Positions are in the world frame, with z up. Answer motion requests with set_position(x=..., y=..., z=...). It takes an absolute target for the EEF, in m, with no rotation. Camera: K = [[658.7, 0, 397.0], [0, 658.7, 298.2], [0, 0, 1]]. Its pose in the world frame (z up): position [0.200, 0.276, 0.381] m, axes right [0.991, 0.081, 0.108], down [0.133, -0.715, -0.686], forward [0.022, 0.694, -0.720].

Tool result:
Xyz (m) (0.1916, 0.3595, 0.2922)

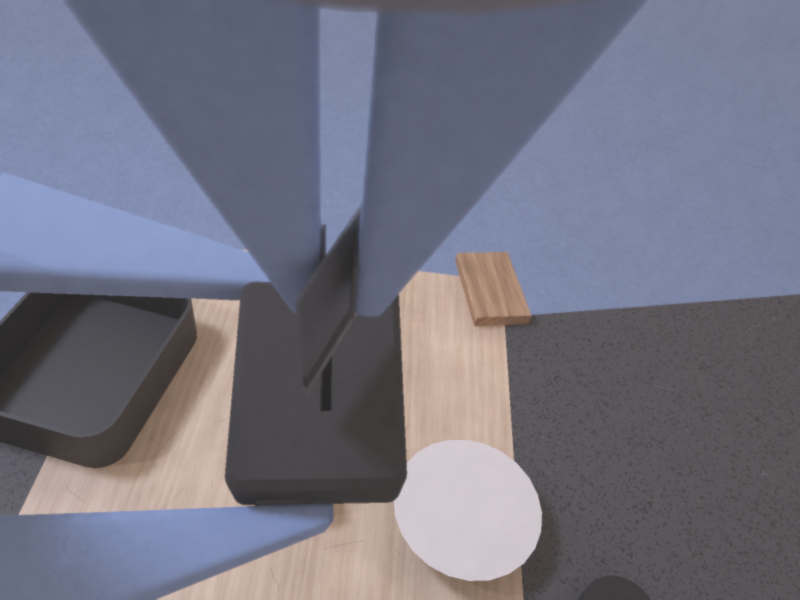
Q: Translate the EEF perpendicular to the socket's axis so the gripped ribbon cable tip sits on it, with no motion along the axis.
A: set_position(x=0.1897, y=0.3605, z=0.2925)
